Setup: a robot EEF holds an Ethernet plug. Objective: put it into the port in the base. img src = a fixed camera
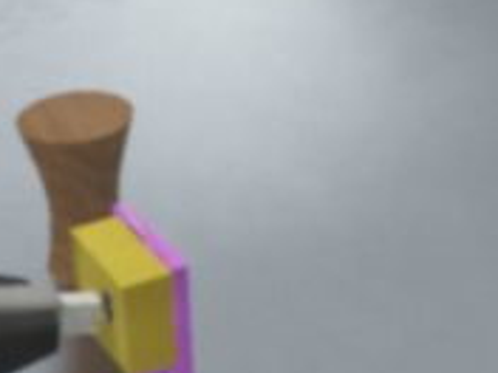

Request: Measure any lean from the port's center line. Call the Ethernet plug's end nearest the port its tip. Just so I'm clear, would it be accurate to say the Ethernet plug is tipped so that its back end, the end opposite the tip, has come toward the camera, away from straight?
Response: Yes

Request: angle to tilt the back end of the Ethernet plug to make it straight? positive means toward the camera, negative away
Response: -9.3°

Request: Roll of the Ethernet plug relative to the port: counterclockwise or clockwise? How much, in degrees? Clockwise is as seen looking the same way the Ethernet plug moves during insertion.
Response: Hard to tell from this view: probably between 23.0° clockwise and 15.0° counterclockwise. I'd look again from closer, or from another side.

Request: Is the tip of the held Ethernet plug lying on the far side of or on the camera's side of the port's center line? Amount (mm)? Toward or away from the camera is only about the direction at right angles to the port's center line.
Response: Hard to tell from this view: somewhere between 7.0 mm to the camera's side and 7.0 mm to the far side. I'd look again from closer, or from another side.

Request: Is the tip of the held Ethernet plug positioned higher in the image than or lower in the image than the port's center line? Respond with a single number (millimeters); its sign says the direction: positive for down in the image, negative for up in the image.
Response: 0.6
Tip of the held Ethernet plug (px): (94, 312)
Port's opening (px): (108, 306)
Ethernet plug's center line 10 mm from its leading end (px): (67, 314)
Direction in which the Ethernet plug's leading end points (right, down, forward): [0.92, -0.09, 0.39]
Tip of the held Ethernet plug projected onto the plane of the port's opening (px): (111, 307)
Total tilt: 15.9°
